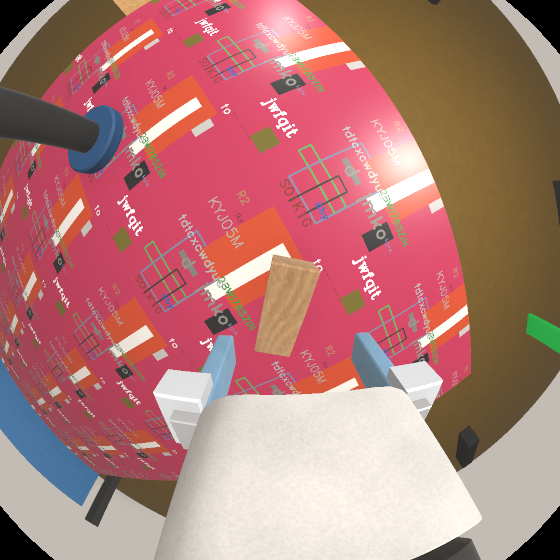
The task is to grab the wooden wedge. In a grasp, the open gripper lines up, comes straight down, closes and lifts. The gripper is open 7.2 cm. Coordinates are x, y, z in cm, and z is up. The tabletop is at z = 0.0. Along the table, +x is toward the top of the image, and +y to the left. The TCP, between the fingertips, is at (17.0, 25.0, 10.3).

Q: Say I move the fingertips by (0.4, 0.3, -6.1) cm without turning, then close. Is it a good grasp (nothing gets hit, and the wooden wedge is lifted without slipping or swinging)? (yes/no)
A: no

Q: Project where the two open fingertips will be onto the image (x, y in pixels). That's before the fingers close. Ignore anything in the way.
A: (243, 306) and (327, 305)
